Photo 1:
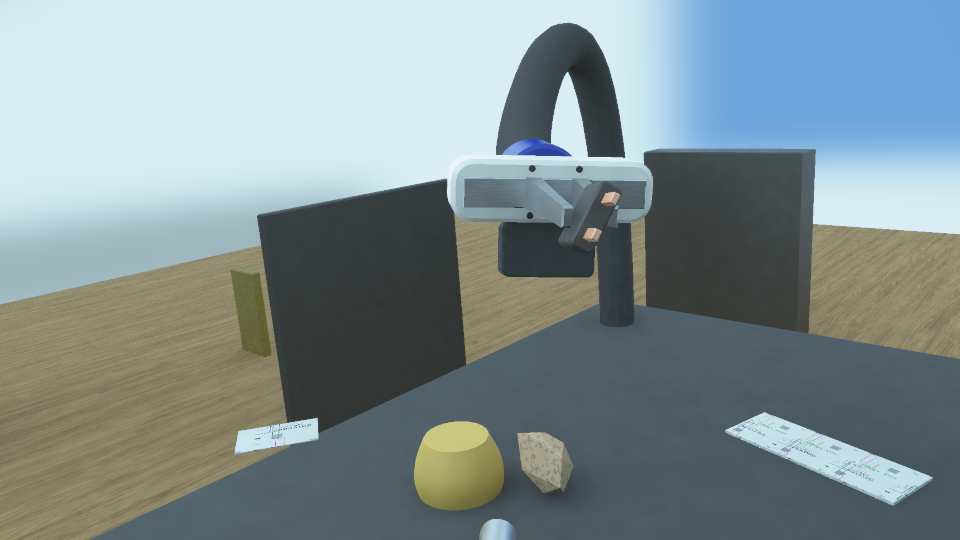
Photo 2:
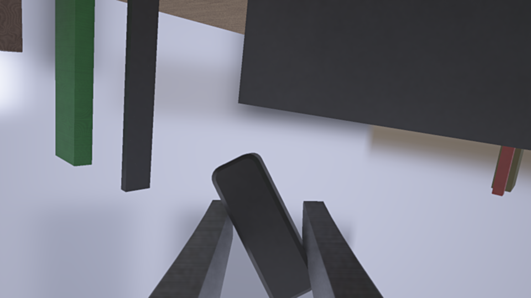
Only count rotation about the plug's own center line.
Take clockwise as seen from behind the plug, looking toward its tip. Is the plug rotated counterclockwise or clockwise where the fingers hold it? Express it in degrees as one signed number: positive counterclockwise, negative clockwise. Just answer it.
+27
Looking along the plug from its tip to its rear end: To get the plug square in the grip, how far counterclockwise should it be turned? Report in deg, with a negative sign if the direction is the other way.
+27
